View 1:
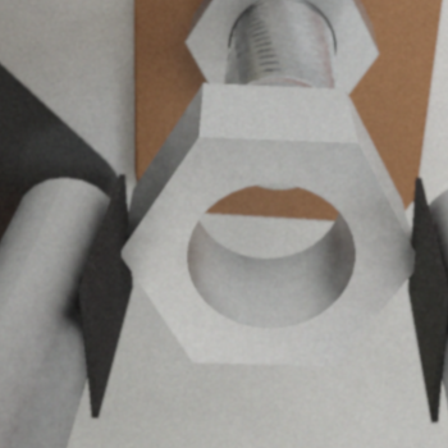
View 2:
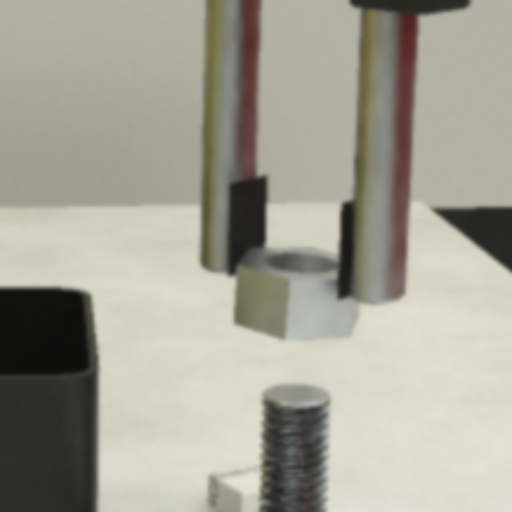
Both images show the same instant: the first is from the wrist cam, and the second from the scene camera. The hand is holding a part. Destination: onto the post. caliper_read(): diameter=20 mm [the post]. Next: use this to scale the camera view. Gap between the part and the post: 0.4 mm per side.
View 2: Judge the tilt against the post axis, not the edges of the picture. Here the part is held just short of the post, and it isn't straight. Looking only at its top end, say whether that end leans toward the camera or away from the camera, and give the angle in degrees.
Toward the camera, 1.8°

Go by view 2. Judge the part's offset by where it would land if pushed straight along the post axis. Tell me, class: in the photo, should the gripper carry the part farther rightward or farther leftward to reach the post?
It should carry it farther rightward.

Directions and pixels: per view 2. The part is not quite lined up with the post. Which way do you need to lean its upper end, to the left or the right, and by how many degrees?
To the left, 2.3°

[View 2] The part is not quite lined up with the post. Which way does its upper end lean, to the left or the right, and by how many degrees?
To the right, 2.3°

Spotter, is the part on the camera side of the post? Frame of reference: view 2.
No
